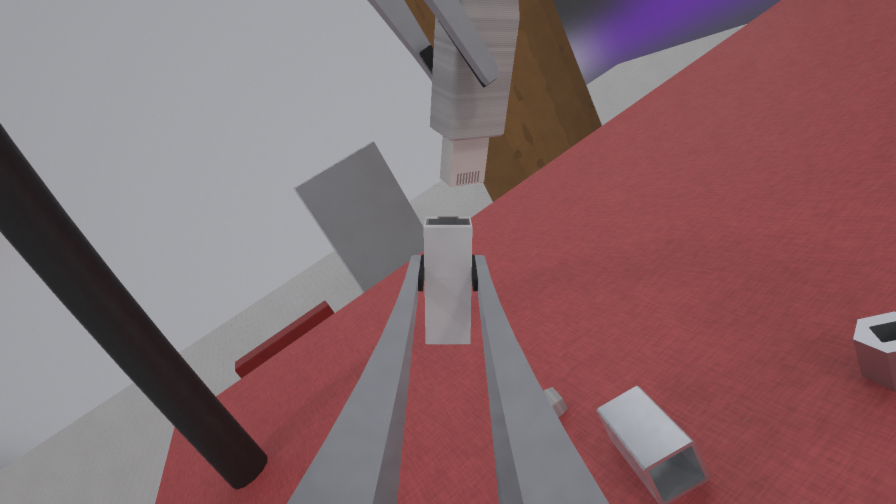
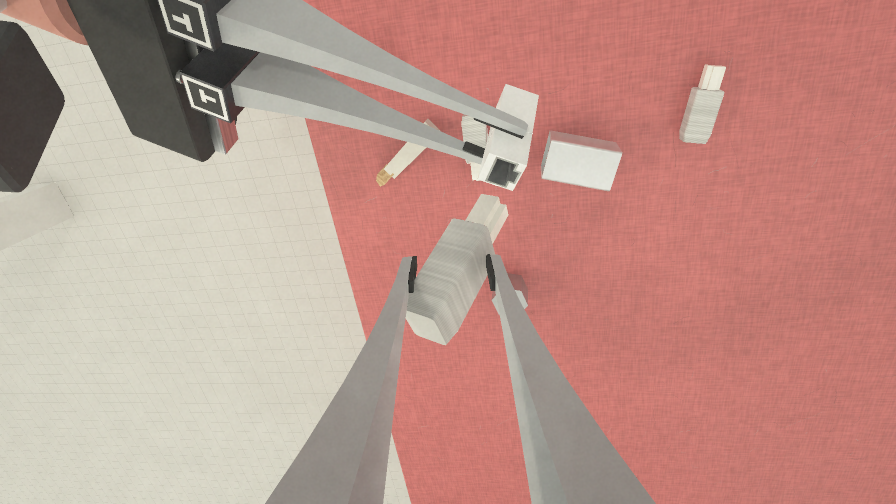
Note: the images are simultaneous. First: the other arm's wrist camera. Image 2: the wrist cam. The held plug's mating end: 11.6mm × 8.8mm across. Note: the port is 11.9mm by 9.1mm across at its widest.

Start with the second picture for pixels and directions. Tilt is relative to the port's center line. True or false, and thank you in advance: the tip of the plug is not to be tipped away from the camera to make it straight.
False

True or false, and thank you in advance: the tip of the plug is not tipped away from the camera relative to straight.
True

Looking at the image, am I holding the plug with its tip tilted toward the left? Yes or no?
No

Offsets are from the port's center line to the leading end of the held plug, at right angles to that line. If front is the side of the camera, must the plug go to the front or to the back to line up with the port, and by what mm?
To the front, 4 mm.

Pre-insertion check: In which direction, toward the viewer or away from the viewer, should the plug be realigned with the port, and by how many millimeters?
Toward the viewer, 4 mm

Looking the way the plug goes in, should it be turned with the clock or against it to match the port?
With it

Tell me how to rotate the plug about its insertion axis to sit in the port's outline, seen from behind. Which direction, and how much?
Clockwise, 29 degrees
